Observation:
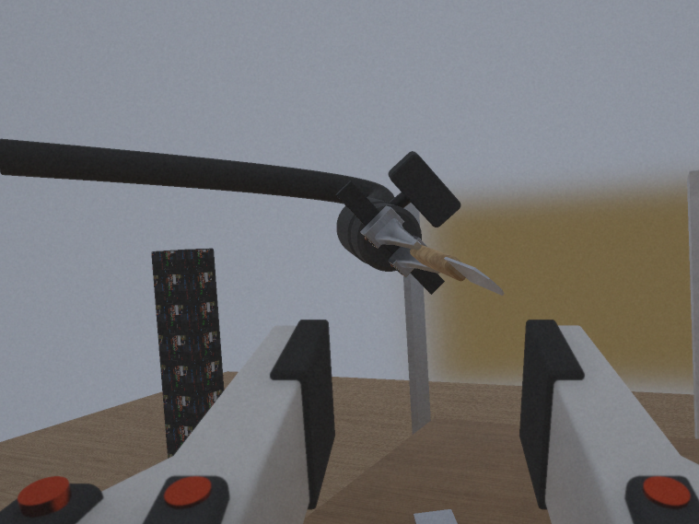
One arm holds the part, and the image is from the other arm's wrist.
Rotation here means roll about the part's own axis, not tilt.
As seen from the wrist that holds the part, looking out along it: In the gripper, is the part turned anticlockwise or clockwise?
Clockwise
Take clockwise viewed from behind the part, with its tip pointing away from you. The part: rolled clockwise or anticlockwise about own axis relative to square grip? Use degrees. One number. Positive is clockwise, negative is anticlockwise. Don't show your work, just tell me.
6
